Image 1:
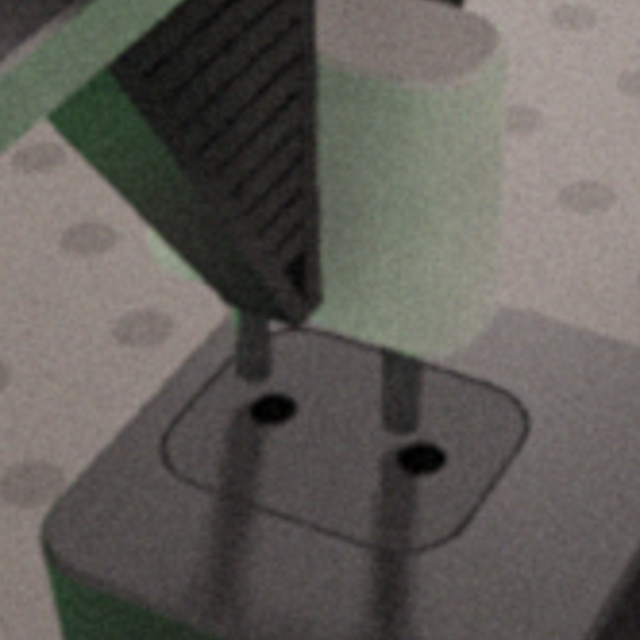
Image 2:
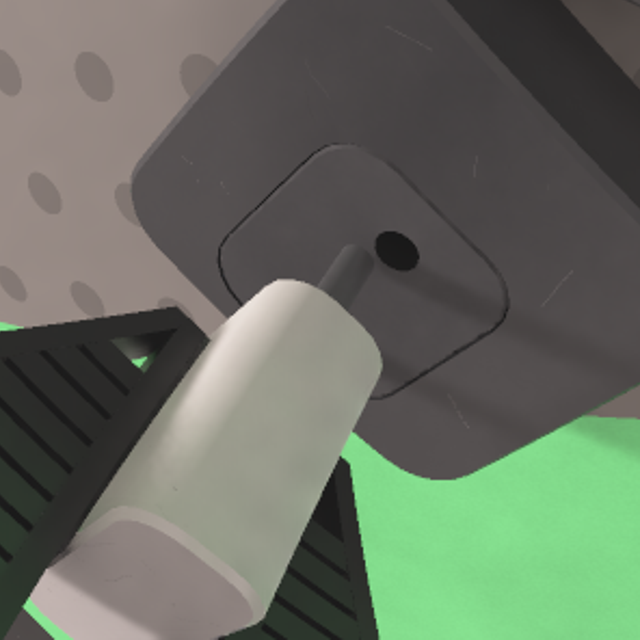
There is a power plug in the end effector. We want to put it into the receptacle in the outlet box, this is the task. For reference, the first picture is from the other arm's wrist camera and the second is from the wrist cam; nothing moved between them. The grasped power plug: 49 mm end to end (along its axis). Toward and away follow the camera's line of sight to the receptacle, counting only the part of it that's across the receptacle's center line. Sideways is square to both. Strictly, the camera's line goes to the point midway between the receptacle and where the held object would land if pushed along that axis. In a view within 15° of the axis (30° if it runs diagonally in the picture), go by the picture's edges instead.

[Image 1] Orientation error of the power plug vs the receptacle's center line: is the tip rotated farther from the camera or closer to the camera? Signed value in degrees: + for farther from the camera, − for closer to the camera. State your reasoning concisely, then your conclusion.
If it were straight, the power plug would be seen about 49° from end-on
It's seen about 49° from end-on
Its back end leans 49 - 49 = 0°
Answer: 0

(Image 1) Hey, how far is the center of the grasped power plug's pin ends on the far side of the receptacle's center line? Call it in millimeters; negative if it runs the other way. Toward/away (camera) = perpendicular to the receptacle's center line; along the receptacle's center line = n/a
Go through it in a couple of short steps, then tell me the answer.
Image 1: tip at (326, 399), receptacle at (346, 433)
Image 2: tip at (316, 291), receptacle at (352, 285)
Let g be the gap along the axis, d the offset away from image 1's camera, and s the offset to the right in image 1
s ≈ -1.9 mm
In image 1 it looks 4.0 mm out along the axis: 0.75 g + 0.66 d = 4.0
In image 2 it looks -3.3 mm across the axis (right is positive): -0.95 d - 0.31 s = -3.3
Solving: g = 1.7 mm, d = 4.1 mm
Answer: 4.1

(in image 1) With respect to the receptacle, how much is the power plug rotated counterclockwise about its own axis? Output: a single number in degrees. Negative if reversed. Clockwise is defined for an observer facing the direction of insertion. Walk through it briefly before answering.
Across its tip, its midline runs from (238, 368) to (418, 431)
Matched to the receptacle, that would run from (238, 368) to (418, 431)
So it's rolled about 0°
Answer: 0

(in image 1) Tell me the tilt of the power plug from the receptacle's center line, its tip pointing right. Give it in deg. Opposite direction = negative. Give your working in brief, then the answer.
Tip at (326, 399)
20 mm back along its center line: (320, 256)
If it were straight, that would be at (316, 255)
The difference has a component of 3.9 px right
At about 9.5 px/mm, that's 3.9 / 9.5 = 0.4 mm
Its back end leans asin(0.4 / 20) = 1° that way, so its tip points left
Answer: -1

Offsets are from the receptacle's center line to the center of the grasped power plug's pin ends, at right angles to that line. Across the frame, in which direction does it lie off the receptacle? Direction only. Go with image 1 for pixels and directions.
left

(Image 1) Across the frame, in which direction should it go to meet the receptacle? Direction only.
right
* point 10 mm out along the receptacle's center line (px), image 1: (342, 364)
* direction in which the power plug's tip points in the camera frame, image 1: [-0.02, 0.69, 0.73]
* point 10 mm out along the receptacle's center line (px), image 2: (320, 336)
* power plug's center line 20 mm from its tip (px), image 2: (246, 398)
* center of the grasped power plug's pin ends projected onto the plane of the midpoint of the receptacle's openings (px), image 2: (321, 284)
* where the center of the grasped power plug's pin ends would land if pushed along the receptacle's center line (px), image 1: (327, 410)
